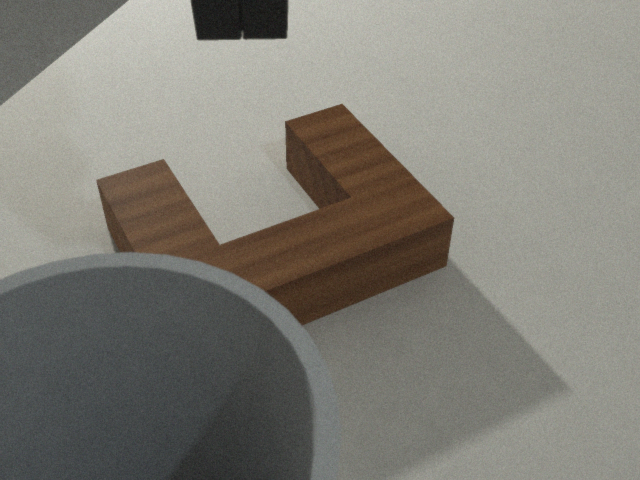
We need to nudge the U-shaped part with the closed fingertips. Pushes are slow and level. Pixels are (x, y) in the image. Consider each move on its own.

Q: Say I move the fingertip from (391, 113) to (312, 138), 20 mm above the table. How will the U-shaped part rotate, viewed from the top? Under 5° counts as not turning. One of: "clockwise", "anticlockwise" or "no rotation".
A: anticlockwise

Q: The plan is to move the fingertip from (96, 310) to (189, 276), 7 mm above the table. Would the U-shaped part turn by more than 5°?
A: No.

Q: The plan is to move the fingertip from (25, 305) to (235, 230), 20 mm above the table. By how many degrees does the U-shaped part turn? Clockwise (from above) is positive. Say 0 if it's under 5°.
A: 0

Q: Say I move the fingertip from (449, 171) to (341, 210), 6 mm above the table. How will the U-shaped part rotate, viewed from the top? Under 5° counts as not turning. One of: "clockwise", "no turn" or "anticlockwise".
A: no turn

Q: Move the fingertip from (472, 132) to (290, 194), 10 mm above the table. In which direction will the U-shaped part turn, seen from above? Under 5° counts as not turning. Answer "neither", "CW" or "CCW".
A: CCW

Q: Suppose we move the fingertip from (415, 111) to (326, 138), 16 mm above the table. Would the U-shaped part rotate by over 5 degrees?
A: Yes
